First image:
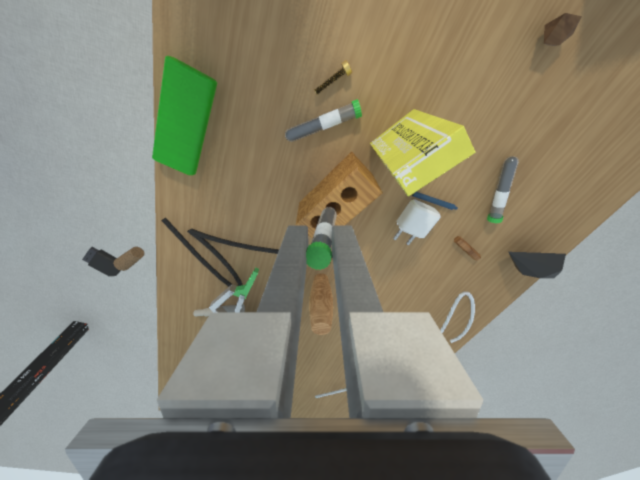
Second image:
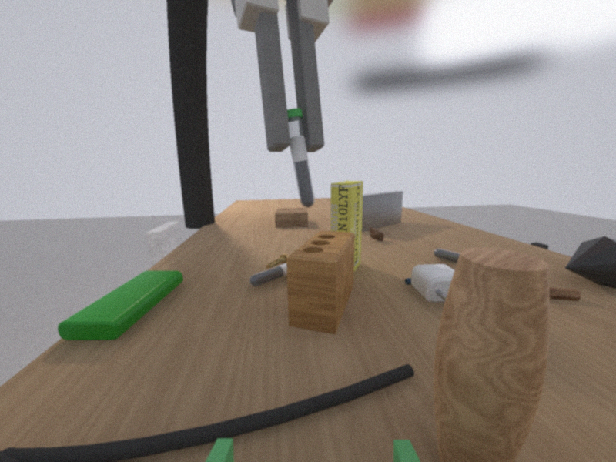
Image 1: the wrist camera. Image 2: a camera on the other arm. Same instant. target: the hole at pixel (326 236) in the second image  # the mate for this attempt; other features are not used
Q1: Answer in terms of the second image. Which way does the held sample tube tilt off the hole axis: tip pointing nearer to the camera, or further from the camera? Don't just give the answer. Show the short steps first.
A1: If it were straight, the held sample tube would be seen about 82° from end-on
It's seen about 85° from end-on
Its tail end leans 85 - 82 = 3° further from the camera, so its tip points nearer to the camera
Answer: nearer
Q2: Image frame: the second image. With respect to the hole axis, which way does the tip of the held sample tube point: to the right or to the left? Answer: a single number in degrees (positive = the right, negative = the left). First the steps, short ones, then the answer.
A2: Tip at (308, 207)
50 mm back along its center line: (297, 144)
If it were straight, that would be at (308, 143)
The difference has a component of 10.7 px to the left
At about 1.29 px/mm, that's 10.7 / 1.29 = 8.3 mm
Its tail end leans asin(8.3 / 50) = 10° that way, so its tip points to the right
Answer: +10
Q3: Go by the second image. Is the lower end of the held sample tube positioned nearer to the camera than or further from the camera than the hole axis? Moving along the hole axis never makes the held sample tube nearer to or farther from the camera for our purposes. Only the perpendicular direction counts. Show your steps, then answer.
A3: The second image: tip at (308, 207), hole at (326, 236)
The first image: tip at (329, 212), hole at (349, 195)
Let g be the gap along the axis, d the offset away from the second image's camera, and s the offset to the right in the second image
s ≈ -14.8 mm
In the second image it looks 23.2 mm out along the axis: 0.97 g + 0.25 d + 0.01 s = 23.2
In the first image it looks 9.3 mm out along the axis: 0.41 g - 0.65 d + 0.64 s = 9.3
Solving: g = 27.1 mm, d = -11.8 mm
Answer: nearer
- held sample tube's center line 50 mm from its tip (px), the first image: (322, 238)
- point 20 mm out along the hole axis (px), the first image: (351, 204)
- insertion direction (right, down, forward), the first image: [0.00, -0.55, 0.83]
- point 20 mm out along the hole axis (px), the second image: (326, 213)
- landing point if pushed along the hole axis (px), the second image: (309, 240)
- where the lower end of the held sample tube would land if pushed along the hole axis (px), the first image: (328, 198)
